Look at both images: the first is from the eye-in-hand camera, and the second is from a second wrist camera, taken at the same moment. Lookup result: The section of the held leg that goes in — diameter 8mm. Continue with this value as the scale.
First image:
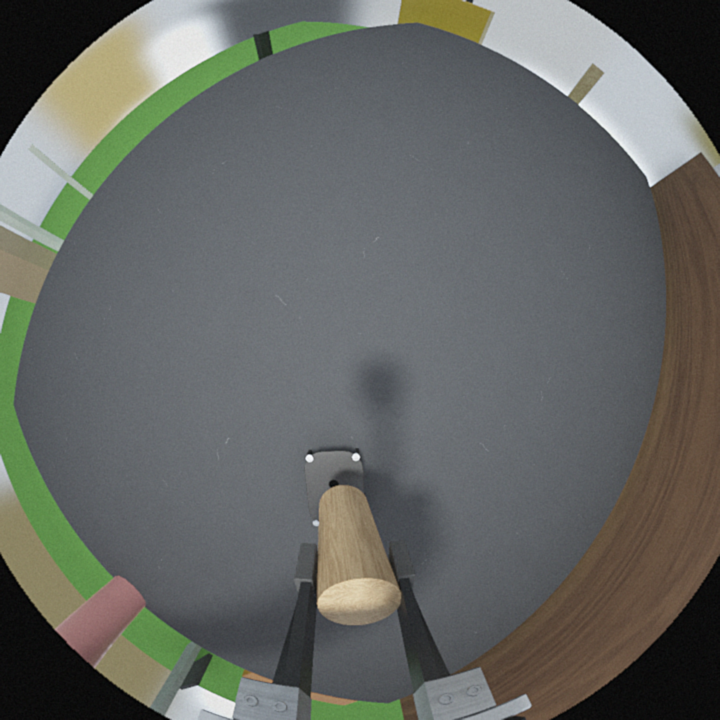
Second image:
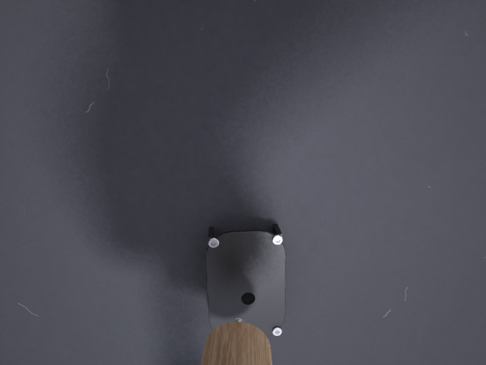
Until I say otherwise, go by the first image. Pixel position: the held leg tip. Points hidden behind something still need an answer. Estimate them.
[341, 494]
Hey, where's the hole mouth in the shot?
[333, 484]
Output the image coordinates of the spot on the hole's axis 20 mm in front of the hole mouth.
[332, 494]
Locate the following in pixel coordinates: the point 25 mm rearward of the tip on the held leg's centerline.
[344, 509]
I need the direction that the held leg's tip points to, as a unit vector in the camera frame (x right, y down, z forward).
[-0.13, 0.09, 0.99]
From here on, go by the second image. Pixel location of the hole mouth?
[248, 298]
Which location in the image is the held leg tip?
[238, 323]
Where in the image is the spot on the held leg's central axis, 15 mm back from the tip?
[237, 343]
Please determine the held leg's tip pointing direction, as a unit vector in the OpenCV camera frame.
[0.02, -0.24, 0.97]
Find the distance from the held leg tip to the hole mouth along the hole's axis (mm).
21.8 mm
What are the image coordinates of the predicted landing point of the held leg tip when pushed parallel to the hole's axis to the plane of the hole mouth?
[236, 299]
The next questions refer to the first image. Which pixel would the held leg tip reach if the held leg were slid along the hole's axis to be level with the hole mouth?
[342, 483]
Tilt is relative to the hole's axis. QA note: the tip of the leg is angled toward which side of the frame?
Left
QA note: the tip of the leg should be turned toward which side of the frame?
Right
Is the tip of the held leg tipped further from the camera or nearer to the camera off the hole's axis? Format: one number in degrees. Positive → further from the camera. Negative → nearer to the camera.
+1
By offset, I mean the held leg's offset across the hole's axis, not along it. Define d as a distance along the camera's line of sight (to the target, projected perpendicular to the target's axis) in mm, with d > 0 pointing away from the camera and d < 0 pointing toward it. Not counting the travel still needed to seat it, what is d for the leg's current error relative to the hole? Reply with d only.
-1.5
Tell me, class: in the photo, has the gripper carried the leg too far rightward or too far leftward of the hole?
It has carried it too far rightward.
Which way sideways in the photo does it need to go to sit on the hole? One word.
left
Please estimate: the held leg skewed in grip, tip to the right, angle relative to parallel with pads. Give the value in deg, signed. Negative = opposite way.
-4
